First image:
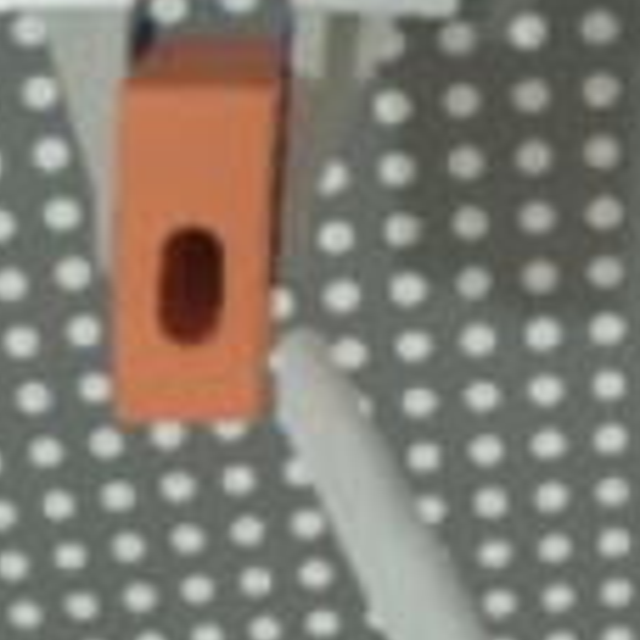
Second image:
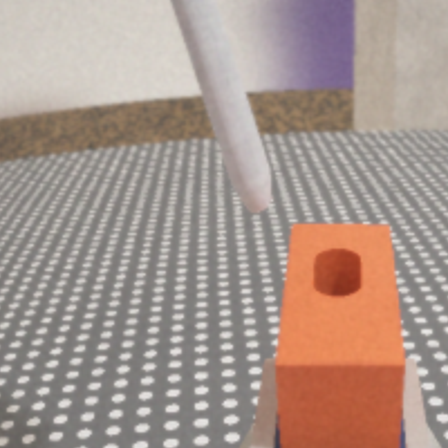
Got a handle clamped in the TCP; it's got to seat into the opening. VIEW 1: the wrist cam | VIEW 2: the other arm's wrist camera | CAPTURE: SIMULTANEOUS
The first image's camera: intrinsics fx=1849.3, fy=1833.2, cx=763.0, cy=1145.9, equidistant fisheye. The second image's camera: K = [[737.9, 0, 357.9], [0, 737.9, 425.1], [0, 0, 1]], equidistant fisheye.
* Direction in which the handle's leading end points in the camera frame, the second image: [0.26, 0.82, 0.51]
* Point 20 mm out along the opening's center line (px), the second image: (338, 137)
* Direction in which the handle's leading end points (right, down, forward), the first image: [-0.42, -0.76, 0.50]
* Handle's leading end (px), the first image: (291, 358)
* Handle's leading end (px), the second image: (261, 205)

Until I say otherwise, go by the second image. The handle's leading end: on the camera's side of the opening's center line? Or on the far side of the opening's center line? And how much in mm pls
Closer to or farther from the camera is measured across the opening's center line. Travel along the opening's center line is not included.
Far side, 5.9 mm

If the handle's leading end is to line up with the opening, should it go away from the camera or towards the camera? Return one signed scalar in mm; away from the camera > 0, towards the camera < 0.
-5.9

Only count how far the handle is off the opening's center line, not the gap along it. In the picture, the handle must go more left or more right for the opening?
More right

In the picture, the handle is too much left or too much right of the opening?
Too much left
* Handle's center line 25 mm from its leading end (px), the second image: (206, 38)
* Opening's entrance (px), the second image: (337, 271)
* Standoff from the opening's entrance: 7.8 mm

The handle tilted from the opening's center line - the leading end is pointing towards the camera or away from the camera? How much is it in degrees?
Towards, 12 degrees
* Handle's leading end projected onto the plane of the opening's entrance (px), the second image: (264, 253)
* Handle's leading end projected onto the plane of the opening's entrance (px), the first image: (294, 336)
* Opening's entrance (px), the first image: (191, 286)
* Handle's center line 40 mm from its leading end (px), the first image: (406, 578)
